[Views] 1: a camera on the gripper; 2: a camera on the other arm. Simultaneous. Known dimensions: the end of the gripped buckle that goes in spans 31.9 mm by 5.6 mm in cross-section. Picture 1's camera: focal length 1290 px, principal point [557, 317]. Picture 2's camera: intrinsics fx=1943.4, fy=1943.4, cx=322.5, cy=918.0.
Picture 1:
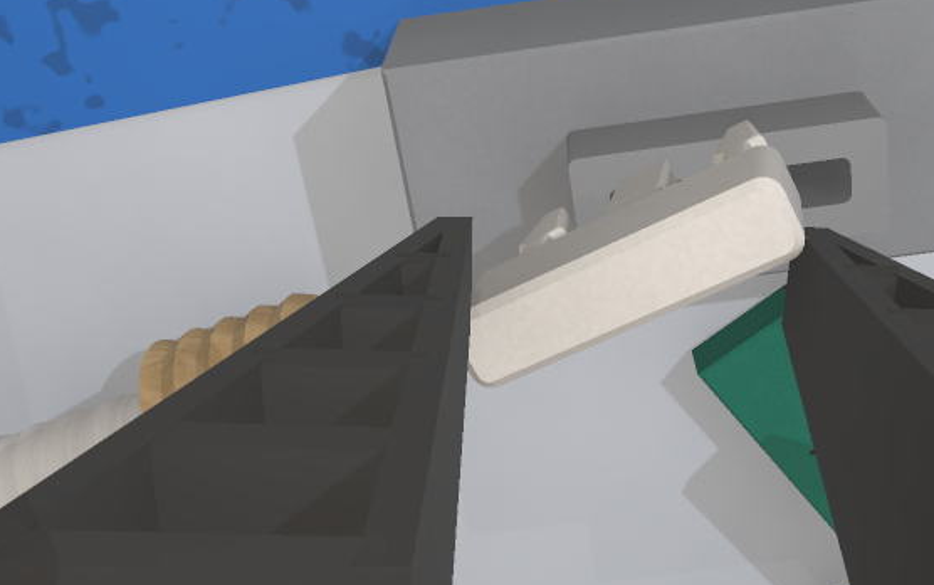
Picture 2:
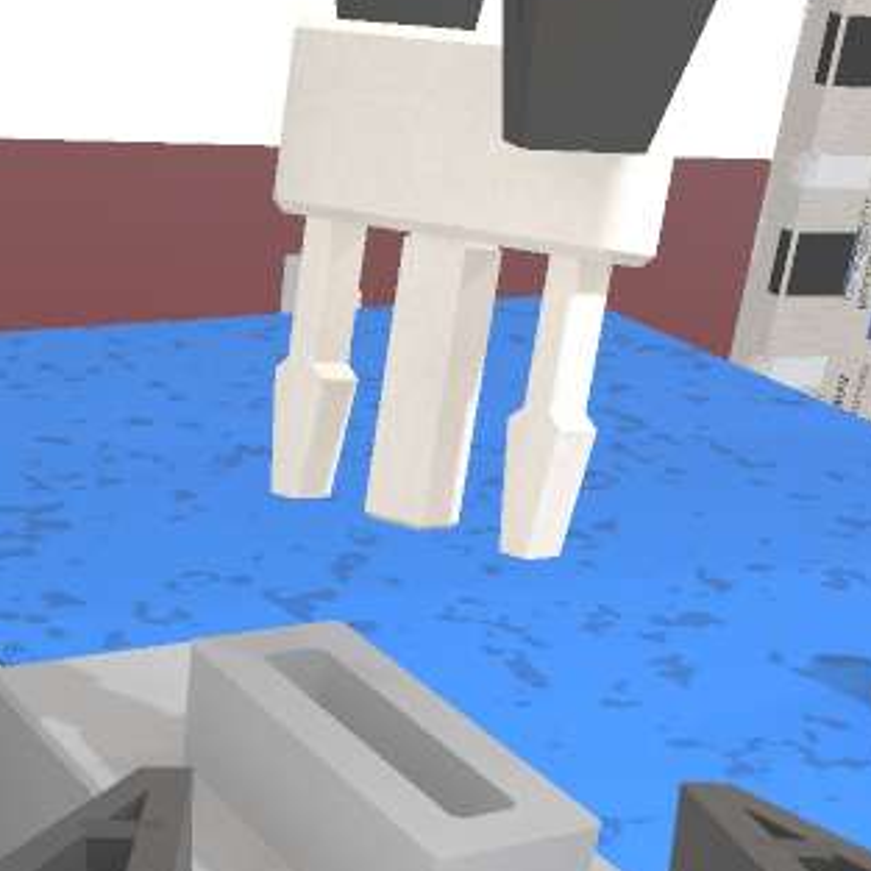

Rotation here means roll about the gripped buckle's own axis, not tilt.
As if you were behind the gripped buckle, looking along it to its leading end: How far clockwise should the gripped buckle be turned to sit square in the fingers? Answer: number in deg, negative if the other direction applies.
30
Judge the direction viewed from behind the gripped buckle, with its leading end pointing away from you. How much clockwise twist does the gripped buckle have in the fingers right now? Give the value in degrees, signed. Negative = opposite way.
-30
